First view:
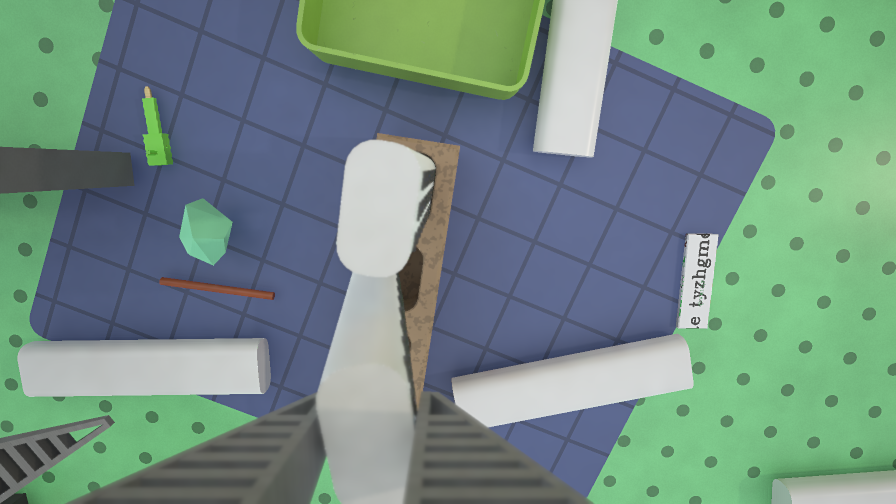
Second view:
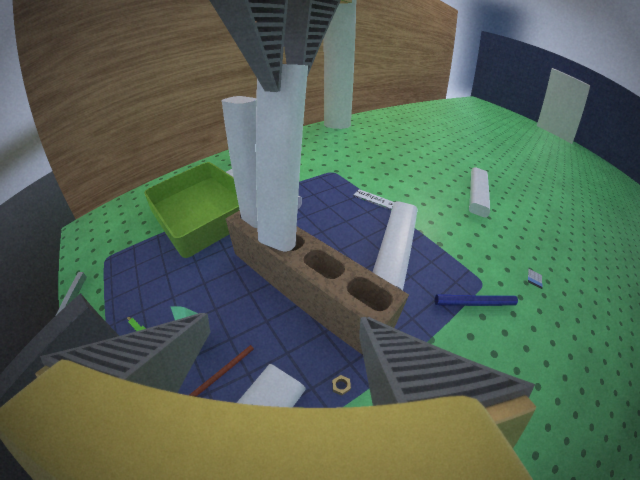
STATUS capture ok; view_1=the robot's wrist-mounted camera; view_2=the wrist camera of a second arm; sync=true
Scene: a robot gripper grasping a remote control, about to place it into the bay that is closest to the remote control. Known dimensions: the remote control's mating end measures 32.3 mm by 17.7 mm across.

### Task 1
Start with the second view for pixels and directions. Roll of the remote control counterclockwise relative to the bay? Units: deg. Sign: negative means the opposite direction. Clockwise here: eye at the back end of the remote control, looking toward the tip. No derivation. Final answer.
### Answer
17

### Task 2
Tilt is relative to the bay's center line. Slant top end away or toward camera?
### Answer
toward

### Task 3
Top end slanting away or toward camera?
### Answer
away

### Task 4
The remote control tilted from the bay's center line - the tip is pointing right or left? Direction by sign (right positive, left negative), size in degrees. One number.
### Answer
-6

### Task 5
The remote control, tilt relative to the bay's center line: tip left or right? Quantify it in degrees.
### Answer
Left, 6°

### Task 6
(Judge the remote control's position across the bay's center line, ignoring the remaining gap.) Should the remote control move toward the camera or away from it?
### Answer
away

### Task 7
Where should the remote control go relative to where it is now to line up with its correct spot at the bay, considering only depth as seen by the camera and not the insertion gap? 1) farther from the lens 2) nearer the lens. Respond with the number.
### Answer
1

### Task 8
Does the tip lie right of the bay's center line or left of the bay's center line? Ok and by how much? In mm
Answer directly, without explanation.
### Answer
Left, 7.9 mm

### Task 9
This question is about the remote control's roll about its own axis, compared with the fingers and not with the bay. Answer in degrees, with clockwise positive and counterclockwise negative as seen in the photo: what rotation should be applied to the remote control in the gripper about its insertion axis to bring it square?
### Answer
+8°
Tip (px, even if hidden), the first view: (379, 275)
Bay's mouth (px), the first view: (400, 278)
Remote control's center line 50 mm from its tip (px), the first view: (377, 307)
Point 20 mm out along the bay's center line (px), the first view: (395, 288)
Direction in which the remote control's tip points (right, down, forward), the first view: [-0.13, -0.19, 0.97]
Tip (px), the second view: (276, 241)
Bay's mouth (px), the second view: (285, 237)
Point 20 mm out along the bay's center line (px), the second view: (284, 219)
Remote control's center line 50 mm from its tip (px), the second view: (277, 186)
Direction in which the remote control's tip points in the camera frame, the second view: [-0.09, 0.80, 0.59]
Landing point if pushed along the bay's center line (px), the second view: (276, 243)
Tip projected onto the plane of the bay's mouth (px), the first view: (380, 274)
